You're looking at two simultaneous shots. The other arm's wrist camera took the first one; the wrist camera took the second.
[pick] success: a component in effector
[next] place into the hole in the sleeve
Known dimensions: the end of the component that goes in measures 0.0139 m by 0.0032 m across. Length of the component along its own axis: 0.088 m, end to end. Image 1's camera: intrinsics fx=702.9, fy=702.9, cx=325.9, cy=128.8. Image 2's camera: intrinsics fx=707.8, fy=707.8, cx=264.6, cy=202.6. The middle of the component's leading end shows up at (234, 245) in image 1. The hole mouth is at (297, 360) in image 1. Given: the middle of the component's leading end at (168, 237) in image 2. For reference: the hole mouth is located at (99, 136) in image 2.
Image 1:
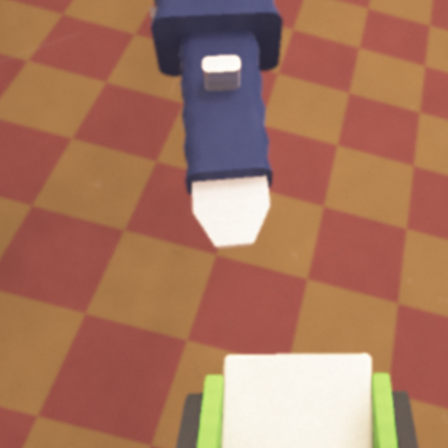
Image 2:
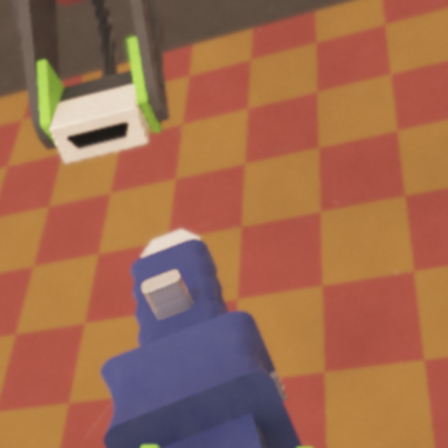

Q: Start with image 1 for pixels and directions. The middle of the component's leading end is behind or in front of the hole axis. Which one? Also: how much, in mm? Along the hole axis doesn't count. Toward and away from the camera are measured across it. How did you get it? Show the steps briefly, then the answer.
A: Image 1: leading end at (234, 245), hole at (297, 360)
Image 2: leading end at (168, 237), hole at (99, 136)
Let g be the gap along the axis, d the offset away from image 1's camera, and s the offset to the right in image 1
s ≈ -10.8 mm
In image 1 it looks 20.0 mm out along the axis: 0.99 g - 0.15 d - 0.01 s = 20.0
In image 2 it looks 18.6 mm out along the axis: 0.47 g + 0.75 d + 0.47 s = 18.6
Solving: g = 22.7 mm, d = 17.3 mm
=> 17.3 mm behind
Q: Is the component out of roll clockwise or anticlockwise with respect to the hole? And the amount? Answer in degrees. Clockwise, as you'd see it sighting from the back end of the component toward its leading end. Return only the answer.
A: 4 degrees anticlockwise
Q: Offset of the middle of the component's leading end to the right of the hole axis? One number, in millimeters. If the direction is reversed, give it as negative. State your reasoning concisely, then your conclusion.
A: Leading end at (234, 245), hole at (297, 360)
Gap along the axis ≈ 22.7 mm
Pushed straight in, it lands at (228, 376)
Its miss has a component of 68.7 px to the left
Scale that way ≈ 6.37 px/mm
Offset = 68.7 / 6.37 = 10.8 mm
=> -10.8
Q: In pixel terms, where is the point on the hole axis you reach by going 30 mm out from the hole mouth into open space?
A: (298, 172)
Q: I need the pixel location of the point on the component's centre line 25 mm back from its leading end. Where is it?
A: (224, 123)
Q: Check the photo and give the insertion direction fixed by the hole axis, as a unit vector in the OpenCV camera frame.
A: [0.01, 0.89, -0.45]
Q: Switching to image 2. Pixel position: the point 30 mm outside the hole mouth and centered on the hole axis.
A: (85, 207)
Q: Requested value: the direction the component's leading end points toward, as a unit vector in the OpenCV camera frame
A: [-0.22, -0.51, 0.83]
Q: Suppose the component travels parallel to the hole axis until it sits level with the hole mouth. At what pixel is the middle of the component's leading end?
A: (169, 183)
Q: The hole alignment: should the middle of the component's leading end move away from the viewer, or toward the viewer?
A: toward
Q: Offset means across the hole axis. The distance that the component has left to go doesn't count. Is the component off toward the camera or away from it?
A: away
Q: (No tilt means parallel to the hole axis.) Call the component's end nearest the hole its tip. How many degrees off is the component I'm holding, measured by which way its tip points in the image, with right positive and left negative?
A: -6°
